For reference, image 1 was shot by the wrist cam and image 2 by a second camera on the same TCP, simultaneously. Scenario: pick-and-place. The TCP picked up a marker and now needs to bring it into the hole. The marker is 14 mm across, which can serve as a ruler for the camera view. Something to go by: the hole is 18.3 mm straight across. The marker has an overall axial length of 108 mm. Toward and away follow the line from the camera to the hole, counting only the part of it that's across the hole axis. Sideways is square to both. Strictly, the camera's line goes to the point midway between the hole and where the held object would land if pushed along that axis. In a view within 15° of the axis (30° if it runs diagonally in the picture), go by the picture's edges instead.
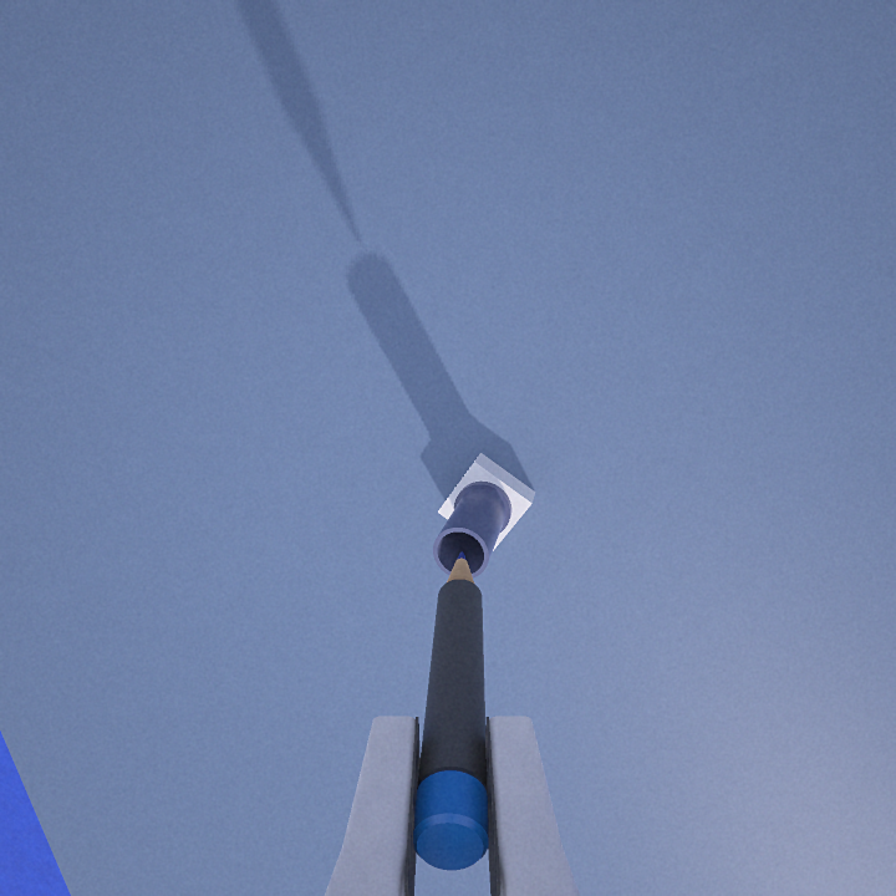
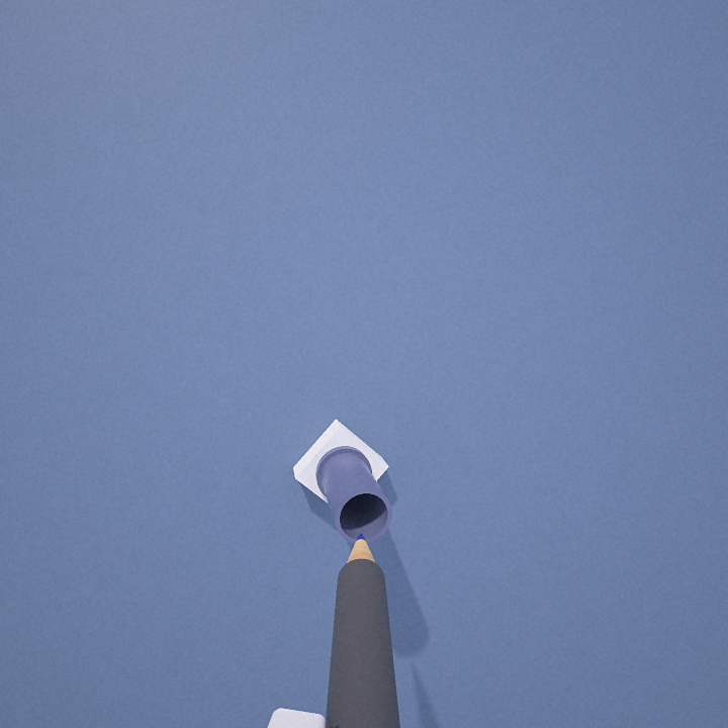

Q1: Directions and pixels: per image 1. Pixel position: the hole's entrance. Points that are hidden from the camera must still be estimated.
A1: [460, 553]
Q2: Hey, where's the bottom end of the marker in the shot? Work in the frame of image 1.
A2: [461, 553]
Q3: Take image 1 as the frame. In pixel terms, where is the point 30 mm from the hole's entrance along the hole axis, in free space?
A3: [439, 596]
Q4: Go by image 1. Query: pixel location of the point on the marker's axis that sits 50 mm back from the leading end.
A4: [458, 641]
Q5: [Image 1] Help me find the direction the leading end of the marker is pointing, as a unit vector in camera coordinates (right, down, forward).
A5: [0.04, -0.33, 0.94]
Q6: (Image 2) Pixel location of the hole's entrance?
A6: [364, 516]
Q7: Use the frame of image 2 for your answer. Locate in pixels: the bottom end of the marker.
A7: [360, 535]
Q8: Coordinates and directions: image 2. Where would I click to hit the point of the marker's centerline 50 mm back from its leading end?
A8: [361, 630]
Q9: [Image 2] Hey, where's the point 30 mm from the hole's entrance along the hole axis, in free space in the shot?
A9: [385, 562]
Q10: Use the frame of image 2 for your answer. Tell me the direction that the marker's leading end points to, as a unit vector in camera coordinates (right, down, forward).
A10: [-0.02, -0.11, 0.99]
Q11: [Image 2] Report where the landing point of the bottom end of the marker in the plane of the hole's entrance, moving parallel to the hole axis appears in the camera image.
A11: [357, 526]
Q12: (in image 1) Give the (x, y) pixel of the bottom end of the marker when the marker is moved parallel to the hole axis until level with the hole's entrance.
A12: [465, 545]
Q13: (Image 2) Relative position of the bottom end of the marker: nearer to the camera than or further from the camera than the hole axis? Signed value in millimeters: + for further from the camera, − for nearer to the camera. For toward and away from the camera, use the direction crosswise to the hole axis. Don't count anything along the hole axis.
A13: +2.2
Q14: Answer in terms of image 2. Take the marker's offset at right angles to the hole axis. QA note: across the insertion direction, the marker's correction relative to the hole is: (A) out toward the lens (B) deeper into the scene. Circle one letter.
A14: A
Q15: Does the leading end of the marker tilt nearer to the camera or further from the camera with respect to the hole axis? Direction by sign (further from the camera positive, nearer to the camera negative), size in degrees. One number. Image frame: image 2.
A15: +7
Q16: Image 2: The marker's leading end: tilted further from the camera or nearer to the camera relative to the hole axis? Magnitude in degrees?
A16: further, 7°
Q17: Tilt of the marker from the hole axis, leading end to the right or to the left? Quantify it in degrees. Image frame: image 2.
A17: right, 10°
